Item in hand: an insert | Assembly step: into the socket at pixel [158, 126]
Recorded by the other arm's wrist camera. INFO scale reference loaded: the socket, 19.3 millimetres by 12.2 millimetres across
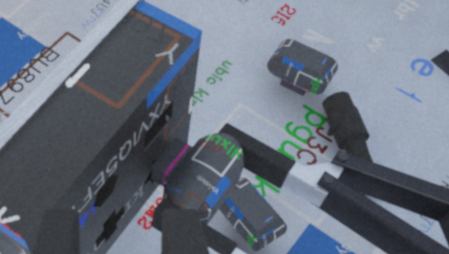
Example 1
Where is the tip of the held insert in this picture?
[162, 158]
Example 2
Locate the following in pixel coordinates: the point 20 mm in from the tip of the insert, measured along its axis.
[200, 180]
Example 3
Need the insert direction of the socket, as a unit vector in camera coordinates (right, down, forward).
[-0.81, -0.51, 0.29]
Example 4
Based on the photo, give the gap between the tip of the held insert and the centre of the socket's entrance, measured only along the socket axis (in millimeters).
1
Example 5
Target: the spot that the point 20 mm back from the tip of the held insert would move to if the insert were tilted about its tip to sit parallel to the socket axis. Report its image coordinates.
[200, 180]
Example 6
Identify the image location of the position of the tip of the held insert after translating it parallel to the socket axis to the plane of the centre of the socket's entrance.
[160, 156]
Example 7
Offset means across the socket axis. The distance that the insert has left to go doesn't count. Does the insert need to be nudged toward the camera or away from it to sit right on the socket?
Toward it
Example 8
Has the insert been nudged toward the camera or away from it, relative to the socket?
Away from it
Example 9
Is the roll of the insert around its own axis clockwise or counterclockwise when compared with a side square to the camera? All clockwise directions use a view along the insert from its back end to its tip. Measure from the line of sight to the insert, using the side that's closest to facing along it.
Clockwise
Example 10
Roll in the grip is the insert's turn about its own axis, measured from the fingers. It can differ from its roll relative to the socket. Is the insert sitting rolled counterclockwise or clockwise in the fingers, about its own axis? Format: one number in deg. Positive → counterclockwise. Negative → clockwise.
+6.4
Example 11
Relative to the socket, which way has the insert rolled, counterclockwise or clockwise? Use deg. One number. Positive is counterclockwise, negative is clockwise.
-1.7
